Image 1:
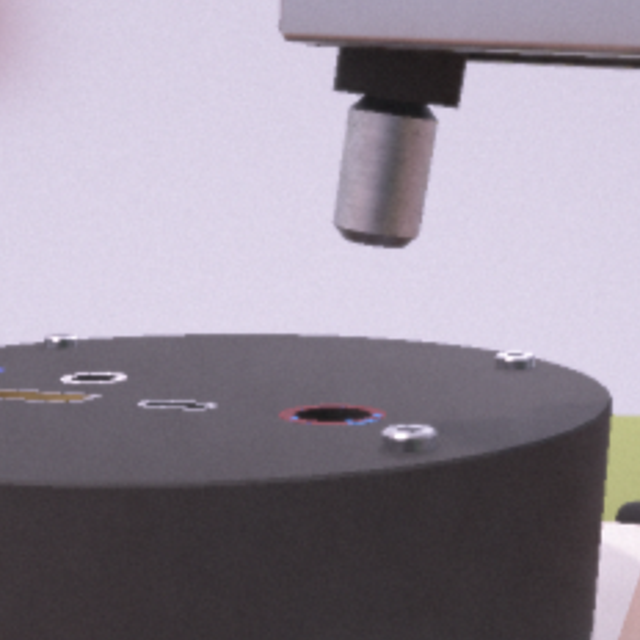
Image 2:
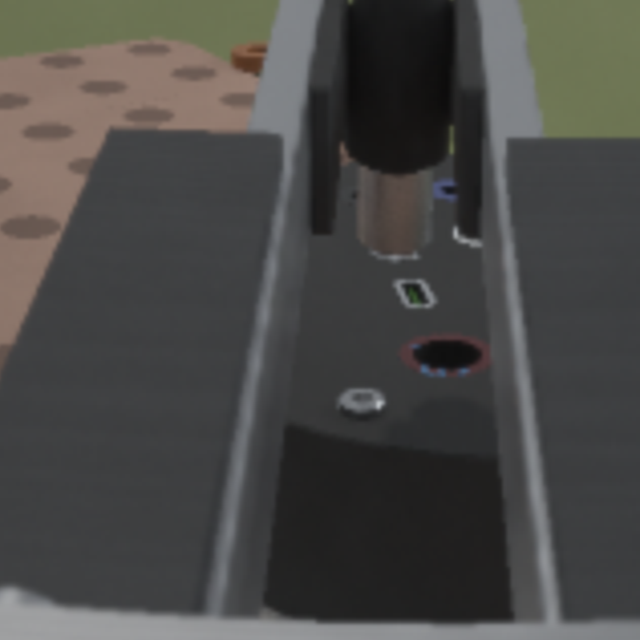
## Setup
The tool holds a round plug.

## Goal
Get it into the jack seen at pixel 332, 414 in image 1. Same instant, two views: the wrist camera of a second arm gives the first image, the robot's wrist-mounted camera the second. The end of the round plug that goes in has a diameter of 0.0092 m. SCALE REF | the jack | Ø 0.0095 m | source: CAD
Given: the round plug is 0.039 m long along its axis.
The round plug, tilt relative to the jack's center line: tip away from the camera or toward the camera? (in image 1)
Away
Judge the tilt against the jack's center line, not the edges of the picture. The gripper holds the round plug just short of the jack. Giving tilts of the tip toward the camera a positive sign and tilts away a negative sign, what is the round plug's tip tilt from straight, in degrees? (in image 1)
-3.6°
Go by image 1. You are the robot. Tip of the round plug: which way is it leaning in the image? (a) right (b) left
b
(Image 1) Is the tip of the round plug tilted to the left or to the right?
The tip is tilted to the left.
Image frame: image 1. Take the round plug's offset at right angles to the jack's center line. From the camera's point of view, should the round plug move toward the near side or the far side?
Toward the far side.
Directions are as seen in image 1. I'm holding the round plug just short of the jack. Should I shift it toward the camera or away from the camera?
I should shift it away from the camera.
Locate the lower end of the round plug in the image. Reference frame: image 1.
(374, 242)
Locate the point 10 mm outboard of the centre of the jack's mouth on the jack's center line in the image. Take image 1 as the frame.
(332, 330)
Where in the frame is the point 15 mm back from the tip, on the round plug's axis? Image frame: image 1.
(397, 89)
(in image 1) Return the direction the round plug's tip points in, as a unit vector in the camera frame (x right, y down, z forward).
[-0.13, 0.90, 0.41]
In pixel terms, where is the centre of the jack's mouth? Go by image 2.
(447, 354)
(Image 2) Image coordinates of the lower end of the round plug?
(394, 244)
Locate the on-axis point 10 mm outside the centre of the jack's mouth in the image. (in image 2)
(448, 288)
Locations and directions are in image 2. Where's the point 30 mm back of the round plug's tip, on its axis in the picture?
(400, 28)
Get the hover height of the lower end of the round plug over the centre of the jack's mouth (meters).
0.0203 m
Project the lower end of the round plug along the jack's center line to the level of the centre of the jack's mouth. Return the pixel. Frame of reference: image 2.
(393, 385)
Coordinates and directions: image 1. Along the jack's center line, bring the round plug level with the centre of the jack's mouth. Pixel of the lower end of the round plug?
(371, 433)
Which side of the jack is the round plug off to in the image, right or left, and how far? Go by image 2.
Left, 7.1 mm
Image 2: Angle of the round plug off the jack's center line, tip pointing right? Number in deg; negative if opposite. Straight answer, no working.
-1.1
